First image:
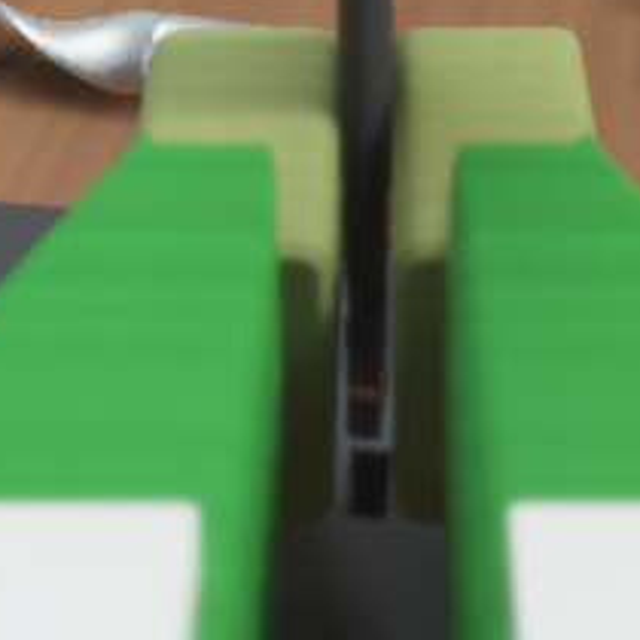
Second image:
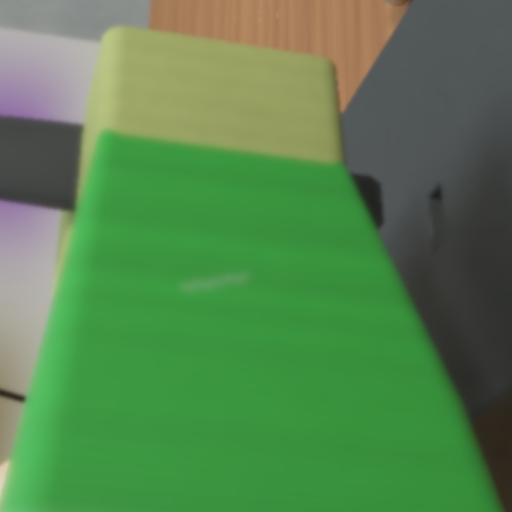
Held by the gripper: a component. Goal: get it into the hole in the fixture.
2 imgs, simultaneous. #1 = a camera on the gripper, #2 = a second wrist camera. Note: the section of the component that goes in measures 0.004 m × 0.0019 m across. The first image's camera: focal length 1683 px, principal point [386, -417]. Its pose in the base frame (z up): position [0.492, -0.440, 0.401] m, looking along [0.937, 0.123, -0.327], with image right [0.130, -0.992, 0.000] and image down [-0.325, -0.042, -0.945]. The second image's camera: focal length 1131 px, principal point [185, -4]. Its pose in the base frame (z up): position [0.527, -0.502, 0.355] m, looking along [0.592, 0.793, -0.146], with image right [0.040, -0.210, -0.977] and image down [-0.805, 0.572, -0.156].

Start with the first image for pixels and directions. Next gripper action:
It's lined up and straight, so guide it straight in.
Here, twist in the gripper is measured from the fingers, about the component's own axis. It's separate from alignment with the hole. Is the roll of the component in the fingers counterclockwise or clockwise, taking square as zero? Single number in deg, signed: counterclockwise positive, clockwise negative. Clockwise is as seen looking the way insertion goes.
-6
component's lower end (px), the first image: [367, 416]
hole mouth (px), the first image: [367, 481]
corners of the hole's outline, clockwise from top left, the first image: [351, 447], [392, 451], [383, 518], [340, 514]
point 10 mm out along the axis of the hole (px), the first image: [366, 339]
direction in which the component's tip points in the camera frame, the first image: [0.00, 0.94, 0.33]
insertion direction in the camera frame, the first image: [0.00, 0.94, 0.33]
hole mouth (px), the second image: [436, 217]
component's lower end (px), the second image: [379, 207]
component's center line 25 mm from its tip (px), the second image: [42, 162]
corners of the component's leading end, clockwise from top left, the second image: [380, 183], [384, 223], [377, 231], [374, 192]
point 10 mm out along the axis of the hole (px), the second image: [307, 200]
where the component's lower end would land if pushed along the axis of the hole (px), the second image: [436, 215]
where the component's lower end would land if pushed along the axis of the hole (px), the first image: [368, 479]
